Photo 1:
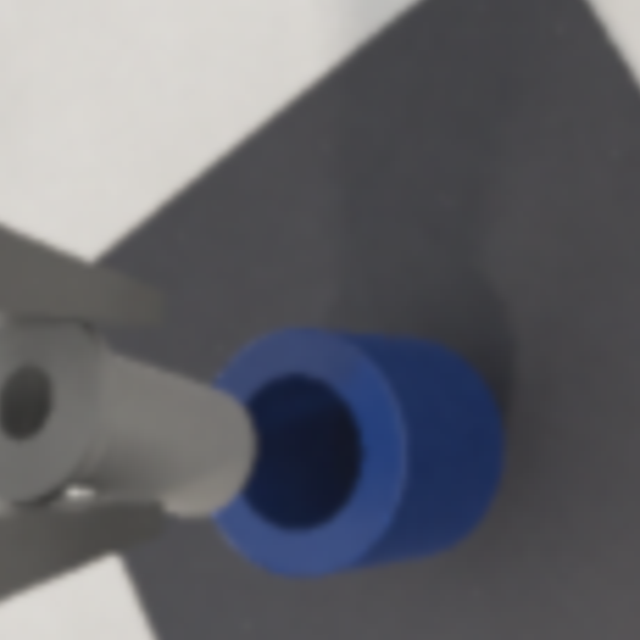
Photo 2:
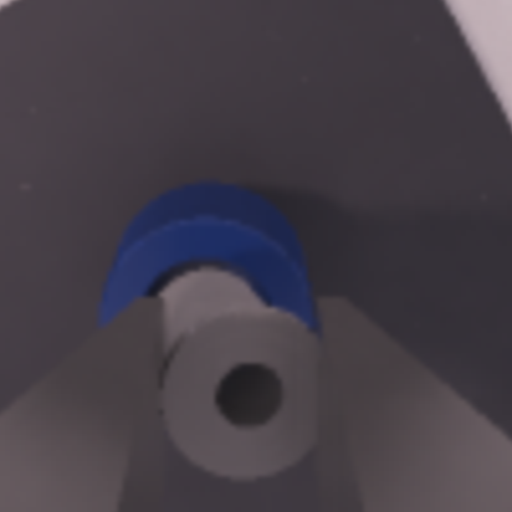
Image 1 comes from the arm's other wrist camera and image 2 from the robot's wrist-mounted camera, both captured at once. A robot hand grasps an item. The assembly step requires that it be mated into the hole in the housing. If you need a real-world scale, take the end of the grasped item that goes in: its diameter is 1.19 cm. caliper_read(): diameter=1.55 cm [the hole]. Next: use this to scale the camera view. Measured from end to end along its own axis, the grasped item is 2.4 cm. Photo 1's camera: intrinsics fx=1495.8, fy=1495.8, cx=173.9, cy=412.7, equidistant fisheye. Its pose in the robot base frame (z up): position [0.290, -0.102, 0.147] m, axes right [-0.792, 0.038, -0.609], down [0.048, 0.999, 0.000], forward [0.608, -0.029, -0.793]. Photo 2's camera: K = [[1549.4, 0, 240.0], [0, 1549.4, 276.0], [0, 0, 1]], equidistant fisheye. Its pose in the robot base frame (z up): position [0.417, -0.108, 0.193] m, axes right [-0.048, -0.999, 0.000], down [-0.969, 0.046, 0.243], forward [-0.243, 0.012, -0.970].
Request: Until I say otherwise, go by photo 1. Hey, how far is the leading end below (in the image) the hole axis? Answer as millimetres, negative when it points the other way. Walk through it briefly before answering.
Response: Leading end at (199, 451), hole at (294, 452)
Gap along the axis ≈ 11.2 mm
Pushed straight in, it lands at (267, 449)
Its miss has a component of 4.5 px up in the image
Scale that way ≈ 10.24 px/mm
Offset = 4.5 / 10.24 = 0.4 mm
Answer: -0.4
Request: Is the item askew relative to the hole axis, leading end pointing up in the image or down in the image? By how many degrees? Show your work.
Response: Leading end at (199, 451)
20 mm back along its center line: (56, 411)
If it were straight, that would be at (53, 456)
The difference has a component of 44.9 px up in the image
At about 12.22 px/mm, that's 44.9 / 12.22 = 3.7 mm
Its back end leans asin(3.7 / 20) = 11° that way, so its leading end points down in the image
Answer: down, 11 degrees
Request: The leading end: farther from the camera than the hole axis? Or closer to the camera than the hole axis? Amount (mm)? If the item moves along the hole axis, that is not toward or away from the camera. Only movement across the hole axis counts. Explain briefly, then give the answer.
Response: Photo 1: leading end at (199, 451), hole at (294, 452)
Photo 2: leading end at (206, 324), hole at (206, 324)
Let g be the gap along the axis, d the offset away from photo 1's camera, and s the offset downward in photo 1
s ≈ -0.4 mm
In photo 1 it looks 8.8 mm out along the axis: 0.54 g + 0.84 d = 8.8
In photo 2 it looks 0.0 mm out along the axis: 0.27 g - 0.95 d + 0.12 s = 0.0
Solving: g = 11.4 mm, d = 3.2 mm
Answer: farther, 3.2 mm
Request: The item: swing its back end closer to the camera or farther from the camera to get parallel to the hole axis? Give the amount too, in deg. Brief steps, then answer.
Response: If it were straight, the item would be seen about 37° from end-on
It's seen about 37° from end-on
Its back end leans 37 - 37 = 0°
Answer: 0 degrees
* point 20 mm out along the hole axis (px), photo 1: (168, 457)
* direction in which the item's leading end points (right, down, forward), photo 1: [0.60, 0.18, 0.78]
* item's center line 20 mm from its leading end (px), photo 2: (241, 382)
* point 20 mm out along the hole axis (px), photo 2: (201, 379)
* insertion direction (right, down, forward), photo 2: [0.00, -0.24, 0.97]
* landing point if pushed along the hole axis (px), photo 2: (208, 296)
